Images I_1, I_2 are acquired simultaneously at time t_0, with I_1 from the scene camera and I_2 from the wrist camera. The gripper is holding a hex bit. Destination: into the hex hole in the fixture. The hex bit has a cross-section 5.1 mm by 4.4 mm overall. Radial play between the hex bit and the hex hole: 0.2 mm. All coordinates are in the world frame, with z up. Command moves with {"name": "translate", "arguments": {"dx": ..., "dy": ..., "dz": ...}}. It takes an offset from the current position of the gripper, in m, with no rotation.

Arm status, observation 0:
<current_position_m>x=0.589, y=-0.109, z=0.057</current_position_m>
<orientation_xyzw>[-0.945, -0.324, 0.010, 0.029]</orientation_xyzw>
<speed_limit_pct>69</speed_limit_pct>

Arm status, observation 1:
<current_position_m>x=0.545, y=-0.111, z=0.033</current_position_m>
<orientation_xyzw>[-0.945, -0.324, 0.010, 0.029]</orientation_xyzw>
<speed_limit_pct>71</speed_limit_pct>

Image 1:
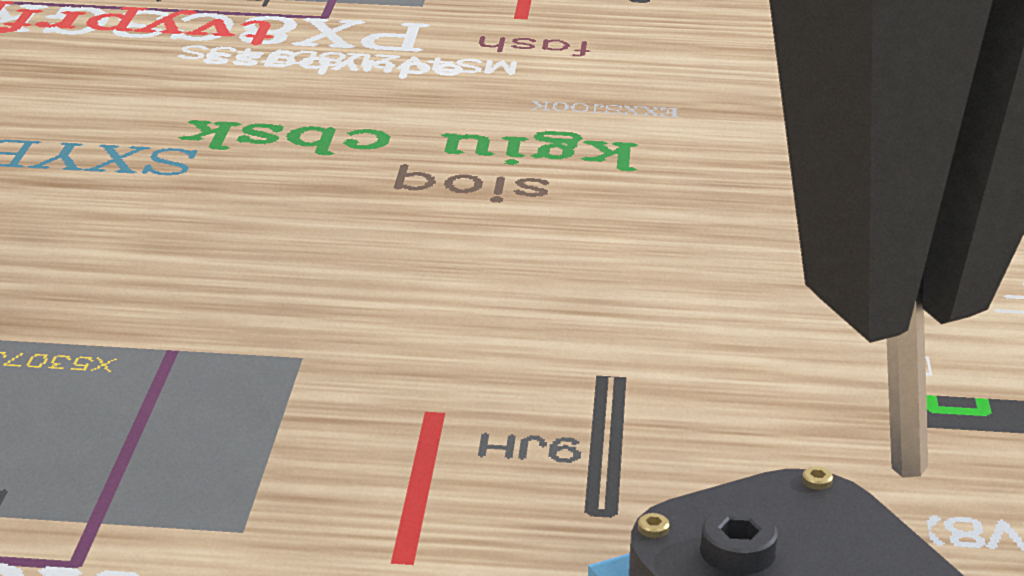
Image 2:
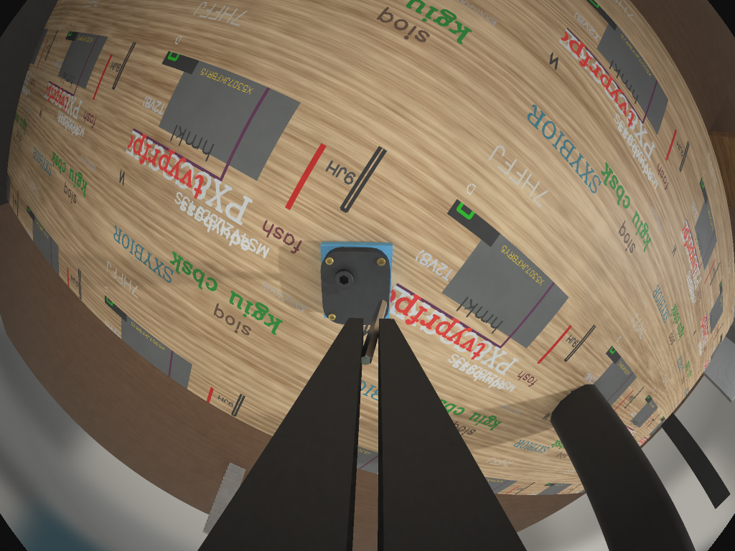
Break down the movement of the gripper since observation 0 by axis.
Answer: x=-0.044, y=-0.002, z=-0.024

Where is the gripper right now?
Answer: x=0.545, y=-0.111, z=0.033

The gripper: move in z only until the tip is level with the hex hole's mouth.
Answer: {"name": "translate", "arguments": {"dx": 0.000, "dy": 0.000, "dz": -0.009}}
